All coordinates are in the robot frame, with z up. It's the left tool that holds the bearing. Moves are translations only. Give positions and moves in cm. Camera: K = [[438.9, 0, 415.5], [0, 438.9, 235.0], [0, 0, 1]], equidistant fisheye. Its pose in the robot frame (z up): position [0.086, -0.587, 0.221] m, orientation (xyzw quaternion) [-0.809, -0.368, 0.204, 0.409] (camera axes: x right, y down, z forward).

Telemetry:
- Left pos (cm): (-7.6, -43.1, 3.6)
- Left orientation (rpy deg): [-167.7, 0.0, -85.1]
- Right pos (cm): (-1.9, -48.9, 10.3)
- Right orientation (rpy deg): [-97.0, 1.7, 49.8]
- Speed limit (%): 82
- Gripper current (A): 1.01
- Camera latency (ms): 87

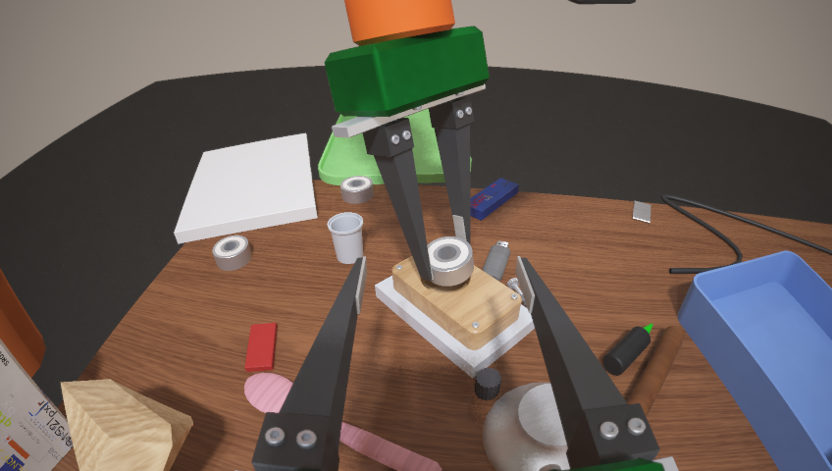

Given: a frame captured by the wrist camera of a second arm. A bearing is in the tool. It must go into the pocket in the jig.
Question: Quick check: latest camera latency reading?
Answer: 87 ms
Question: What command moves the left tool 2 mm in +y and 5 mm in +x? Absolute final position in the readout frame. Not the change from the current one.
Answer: (-7.1, -42.9, 3.6)
